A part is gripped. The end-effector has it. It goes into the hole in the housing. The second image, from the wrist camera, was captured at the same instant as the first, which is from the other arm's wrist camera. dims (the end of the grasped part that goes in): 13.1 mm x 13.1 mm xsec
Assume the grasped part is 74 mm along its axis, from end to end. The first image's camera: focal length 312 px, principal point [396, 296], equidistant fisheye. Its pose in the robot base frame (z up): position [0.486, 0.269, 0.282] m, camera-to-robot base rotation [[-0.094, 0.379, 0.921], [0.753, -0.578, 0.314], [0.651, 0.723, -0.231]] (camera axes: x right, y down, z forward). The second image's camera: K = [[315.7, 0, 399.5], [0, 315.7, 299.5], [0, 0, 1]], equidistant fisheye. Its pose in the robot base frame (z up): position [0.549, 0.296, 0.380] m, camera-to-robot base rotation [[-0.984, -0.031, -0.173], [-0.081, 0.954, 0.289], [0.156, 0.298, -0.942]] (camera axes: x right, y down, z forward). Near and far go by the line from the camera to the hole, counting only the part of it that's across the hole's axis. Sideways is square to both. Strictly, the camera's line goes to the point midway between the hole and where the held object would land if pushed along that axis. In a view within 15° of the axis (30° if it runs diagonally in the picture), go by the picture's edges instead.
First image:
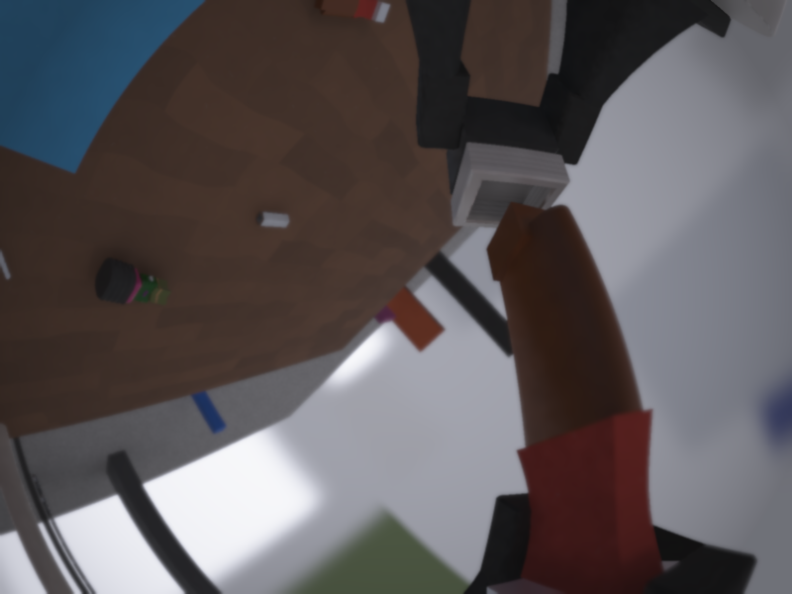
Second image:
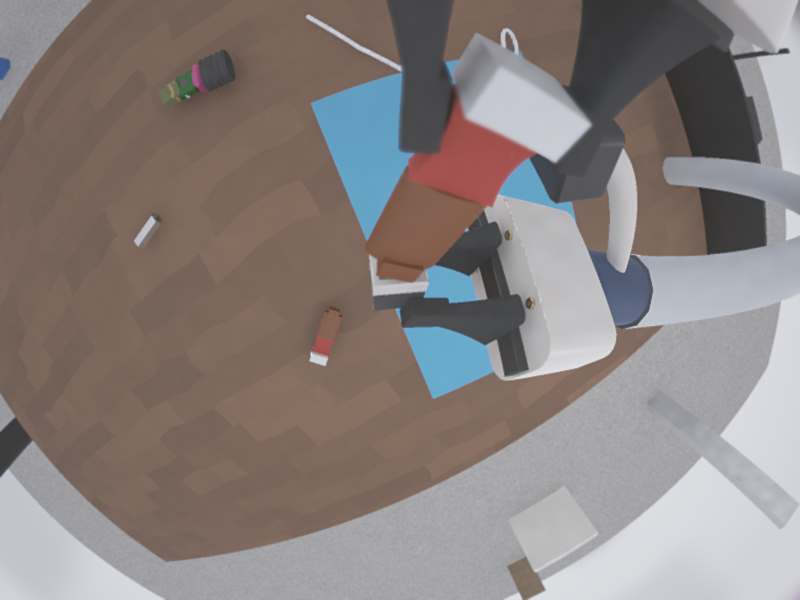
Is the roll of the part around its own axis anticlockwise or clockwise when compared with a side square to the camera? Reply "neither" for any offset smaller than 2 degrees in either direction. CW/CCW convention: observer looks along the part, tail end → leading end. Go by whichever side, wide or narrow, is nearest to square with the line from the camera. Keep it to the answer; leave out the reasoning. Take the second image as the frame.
anticlockwise

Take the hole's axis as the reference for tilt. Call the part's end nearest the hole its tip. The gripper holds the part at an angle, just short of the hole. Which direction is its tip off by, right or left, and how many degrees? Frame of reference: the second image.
Left, 17 degrees

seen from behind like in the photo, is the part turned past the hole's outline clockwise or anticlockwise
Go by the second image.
clockwise

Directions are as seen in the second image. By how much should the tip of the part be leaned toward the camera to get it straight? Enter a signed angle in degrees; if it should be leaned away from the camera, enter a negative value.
-4°

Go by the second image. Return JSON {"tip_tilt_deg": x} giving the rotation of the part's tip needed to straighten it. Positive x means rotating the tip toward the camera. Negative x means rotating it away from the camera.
{"tip_tilt_deg": -4}

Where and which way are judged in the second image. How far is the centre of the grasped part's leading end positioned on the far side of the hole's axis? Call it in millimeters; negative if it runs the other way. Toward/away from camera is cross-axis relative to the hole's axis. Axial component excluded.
-4.2
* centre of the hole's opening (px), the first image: [508, 205]
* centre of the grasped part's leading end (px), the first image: [525, 230]
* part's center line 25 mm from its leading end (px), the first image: [558, 341]
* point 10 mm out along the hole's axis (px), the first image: [515, 250]
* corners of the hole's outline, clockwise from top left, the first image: [483, 181], [553, 189], [527, 225], [466, 221]
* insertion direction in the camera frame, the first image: [0.01, -0.96, 0.29]
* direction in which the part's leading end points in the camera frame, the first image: [0.01, -0.83, 0.56]
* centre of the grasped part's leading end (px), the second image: [394, 263]
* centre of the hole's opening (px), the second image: [397, 260]
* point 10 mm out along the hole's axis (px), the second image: [400, 245]
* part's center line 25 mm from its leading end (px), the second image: [425, 219]
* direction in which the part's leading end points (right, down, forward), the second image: [-0.36, 0.41, 0.83]
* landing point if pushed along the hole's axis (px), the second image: [393, 270]
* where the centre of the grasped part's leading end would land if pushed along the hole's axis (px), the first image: [521, 212]

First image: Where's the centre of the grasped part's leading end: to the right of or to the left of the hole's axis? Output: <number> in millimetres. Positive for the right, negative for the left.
+2.6

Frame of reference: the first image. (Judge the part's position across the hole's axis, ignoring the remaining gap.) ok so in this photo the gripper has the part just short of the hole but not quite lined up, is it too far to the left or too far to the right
too far to the right
